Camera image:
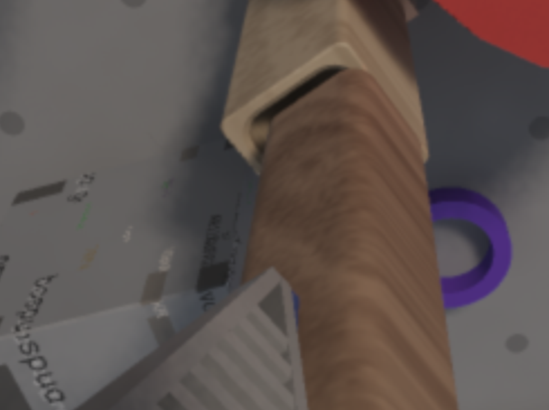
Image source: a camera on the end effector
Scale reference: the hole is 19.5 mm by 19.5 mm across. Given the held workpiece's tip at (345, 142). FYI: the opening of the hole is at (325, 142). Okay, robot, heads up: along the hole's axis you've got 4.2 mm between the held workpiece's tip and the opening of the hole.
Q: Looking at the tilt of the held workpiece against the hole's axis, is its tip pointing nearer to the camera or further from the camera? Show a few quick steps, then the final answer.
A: Tip at (345, 142)
50 mm back along its center line: (342, 313)
If it were straight, that would be at (347, 329)
The difference has a component of 15.7 px nearer to the camera
At about 7.32 px/mm, that's 15.7 / 7.32 = 2.1 mm
Its rear end leans asin(2.1 / 50) = 2° that way, so its tip points further from the camera
=> further
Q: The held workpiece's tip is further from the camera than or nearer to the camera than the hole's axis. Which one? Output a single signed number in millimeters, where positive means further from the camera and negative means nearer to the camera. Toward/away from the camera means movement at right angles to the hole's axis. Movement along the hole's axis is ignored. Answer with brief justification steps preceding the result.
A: Tip at (345, 142), hole at (325, 142)
Gap along the axis ≈ 4.2 mm
Pushed straight in, it lands at (344, 130)
Its miss has a component of 12.0 px nearer to the camera
Scale that way ≈ 5.85 px/mm
Offset = 12.0 / 5.85 = 2.1 mm
=> -2.1
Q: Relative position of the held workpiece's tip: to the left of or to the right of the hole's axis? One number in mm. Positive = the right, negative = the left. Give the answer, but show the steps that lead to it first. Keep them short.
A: Tip at (345, 142), hole at (325, 142)
Gap along the axis ≈ 4.2 mm
Pushed straight in, it lands at (344, 130)
Its miss has a component of 19.2 px to the right
Scale that way ≈ 6.4 px/mm
Offset = 19.2 / 6.4 = 3.0 mm
=> 3.0
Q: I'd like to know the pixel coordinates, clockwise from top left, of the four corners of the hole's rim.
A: (238, 129), (340, 60), (411, 155), (312, 218)
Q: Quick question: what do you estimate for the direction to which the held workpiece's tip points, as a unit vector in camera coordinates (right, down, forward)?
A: [0.00, -0.48, 0.88]
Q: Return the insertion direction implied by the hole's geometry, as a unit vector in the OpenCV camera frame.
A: [-0.01, -0.52, 0.85]
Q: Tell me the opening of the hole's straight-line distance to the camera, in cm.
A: 17.1 cm
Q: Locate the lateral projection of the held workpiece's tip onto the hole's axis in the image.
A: (325, 154)
